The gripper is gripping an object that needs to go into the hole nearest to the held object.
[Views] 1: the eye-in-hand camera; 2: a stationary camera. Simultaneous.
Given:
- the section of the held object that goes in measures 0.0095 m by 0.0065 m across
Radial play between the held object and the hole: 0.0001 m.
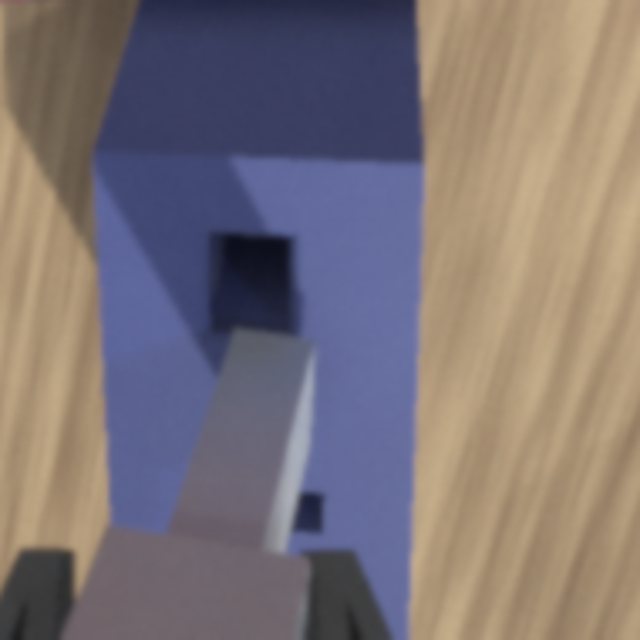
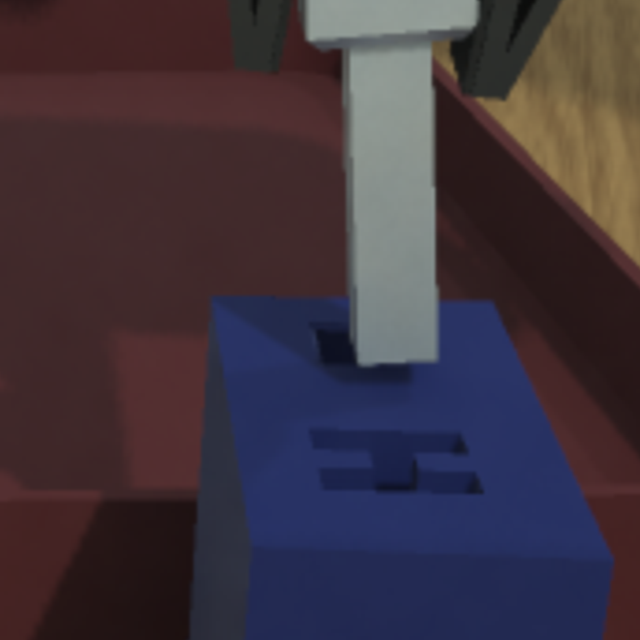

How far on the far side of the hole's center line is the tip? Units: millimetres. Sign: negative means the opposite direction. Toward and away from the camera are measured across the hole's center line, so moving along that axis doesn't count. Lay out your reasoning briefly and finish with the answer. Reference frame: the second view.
The second view: tip at (392, 351), hole at (357, 343)
The first view: tip at (273, 384), hole at (249, 288)
Let g be the gap along the axis, d the offset away from the second view's camera, and s the offset to the right in the second view
s ≈ 3.0 mm
In the second view it looks -0.4 mm out along the axis: 0.94 g + 0.35 d = -0.4
In the first view it looks 7.1 mm out along the axis: 0.59 g - 0.81 d + 0.03 s = 7.1
Solving: g = 2.2 mm, d = -7.1 mm
Answer: -7.1
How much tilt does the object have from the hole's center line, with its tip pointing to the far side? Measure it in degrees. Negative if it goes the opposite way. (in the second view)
-5
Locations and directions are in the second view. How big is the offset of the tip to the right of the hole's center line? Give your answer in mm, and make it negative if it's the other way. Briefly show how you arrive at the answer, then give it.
Tip at (392, 351), hole at (357, 343)
Gap along the axis ≈ 2.2 mm
Pushed straight in, it lands at (390, 375)
Its miss has a component of 35.5 px right
Scale that way ≈ 11.67 px/mm
Offset = 35.5 / 11.67 = 3.0 mm
Answer: 3.0
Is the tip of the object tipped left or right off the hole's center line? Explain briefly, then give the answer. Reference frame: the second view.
Tip at (392, 351)
20 mm back along its center line: (387, 120)
If it were straight, that would be at (414, 125)
The difference has a component of 27.9 px left
At about 12.34 px/mm, that's 27.9 / 12.34 = 2.3 mm
Its rear end leans asin(2.3 / 20) = 7° that way, so its tip points right
Answer: Right
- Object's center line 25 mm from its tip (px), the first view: (213, 595)
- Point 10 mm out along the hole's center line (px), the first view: (240, 369)
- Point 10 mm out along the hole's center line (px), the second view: (367, 237)
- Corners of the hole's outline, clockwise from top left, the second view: (314, 324), (389, 326), (402, 364), (324, 362)
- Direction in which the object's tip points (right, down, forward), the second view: [0.11, 0.95, 0.29]
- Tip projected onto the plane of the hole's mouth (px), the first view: (274, 366)
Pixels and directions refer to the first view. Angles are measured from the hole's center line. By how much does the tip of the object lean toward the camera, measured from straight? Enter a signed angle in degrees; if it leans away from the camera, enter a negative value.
-5°
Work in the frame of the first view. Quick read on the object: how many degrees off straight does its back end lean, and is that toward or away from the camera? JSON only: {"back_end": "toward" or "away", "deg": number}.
{"back_end": "toward", "deg": 5}
